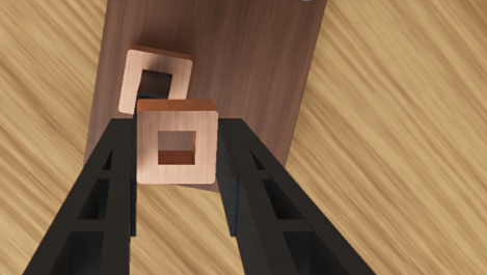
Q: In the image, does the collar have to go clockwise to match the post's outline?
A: Yes.

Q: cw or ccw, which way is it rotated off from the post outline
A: ccw

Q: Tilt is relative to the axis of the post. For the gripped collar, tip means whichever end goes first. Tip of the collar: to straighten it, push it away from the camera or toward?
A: Away

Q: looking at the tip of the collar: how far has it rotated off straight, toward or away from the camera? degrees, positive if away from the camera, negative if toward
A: -4°

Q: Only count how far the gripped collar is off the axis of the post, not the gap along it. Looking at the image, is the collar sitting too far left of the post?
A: No

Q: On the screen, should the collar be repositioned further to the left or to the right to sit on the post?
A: It should be repositioned further to the left.

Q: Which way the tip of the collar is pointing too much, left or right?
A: It points too much to the left.

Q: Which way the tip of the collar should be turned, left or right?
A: It should be turned to the right.

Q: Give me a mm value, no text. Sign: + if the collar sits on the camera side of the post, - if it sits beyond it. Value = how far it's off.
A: -4

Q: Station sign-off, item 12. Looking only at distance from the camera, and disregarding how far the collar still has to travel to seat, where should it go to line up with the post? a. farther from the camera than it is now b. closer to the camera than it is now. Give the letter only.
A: b

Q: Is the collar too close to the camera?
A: No.
